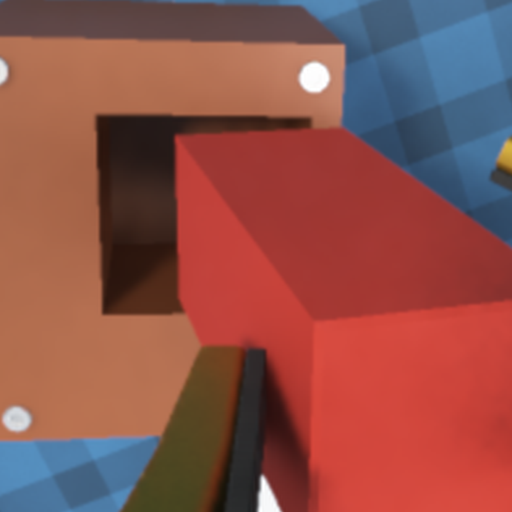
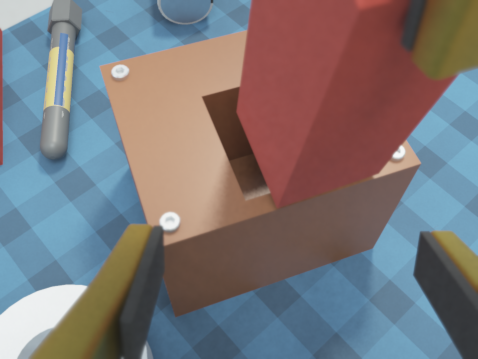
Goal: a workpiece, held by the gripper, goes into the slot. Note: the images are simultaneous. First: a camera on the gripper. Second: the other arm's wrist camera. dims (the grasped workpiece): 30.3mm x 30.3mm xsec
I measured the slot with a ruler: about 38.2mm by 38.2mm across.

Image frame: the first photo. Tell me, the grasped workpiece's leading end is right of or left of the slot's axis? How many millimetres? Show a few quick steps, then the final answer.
Leading end at (259, 212), slot at (205, 218)
Gap along the axis ≈ 3.7 mm
Pushed straight in, it lands at (257, 206)
Its miss has a component of 54.1 px right
Scale that way ≈ 5.45 px/mm
Offset = 54.1 / 5.45 = 9.9 mm
Answer: 9.9 mm right

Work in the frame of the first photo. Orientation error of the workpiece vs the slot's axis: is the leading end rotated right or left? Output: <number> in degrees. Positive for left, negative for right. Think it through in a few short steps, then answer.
Leading end at (259, 212)
50 mm back along its center line: (353, 327)
If it were straight, that would be at (292, 328)
The difference has a component of 60.8 px right
At about 7.37 px/mm, that's 60.8 / 7.37 = 8.2 mm
Its tail end leans asin(8.2 / 50) = 9° that way, so its leading end points left
Answer: +9

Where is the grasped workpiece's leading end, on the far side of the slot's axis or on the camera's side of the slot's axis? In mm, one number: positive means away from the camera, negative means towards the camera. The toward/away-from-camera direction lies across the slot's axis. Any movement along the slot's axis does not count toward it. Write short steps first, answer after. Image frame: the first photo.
The first photo: leading end at (259, 212), slot at (205, 218)
The second photo: leading end at (306, 143), slot at (283, 127)
Let g be the gap along the axis, d the offset away from the first photo's camera, and s the offset to the right in the first photo
s ≈ 9.9 mm
In the first photo it looks 0.1 mm out along the axis: 0.32 g + 0.94 d - 0.08 s = 0.1
In the second photo it looks -3.5 mm out along the axis: 0.61 g - 0.52 d - 0.6 s = -3.5
Solving: g = 3.7 mm, d = -0.3 mm
Answer: -0.3

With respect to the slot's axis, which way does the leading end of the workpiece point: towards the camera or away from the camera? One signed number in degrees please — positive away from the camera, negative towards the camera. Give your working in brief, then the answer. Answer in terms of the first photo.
Leading end at (259, 212)
50 mm back along its center line: (353, 327)
If it were straight, that would be at (292, 328)
The difference has a component of 13.6 px away from the camera
At about 6.69 px/mm, that's 13.6 / 6.69 = 2.0 mm
Its tail end leans asin(2.0 / 50) = 2° that way, so its leading end points towards the camera
Answer: -2
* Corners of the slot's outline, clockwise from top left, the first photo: (95, 113), (312, 116), (303, 312), (102, 315)
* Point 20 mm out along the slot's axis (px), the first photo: (209, 256)
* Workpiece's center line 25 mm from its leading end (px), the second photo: (326, 96)
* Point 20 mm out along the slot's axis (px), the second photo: (290, 80)
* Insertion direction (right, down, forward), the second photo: [-0.03, 0.52, 0.86]
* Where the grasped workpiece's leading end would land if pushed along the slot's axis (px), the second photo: (304, 151)

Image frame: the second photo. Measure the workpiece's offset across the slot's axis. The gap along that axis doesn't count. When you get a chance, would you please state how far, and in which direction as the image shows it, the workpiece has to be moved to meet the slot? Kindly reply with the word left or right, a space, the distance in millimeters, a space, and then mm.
left 7.0 mm

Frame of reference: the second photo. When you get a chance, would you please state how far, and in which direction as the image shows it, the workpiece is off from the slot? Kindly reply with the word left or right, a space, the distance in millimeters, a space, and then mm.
right 7.0 mm
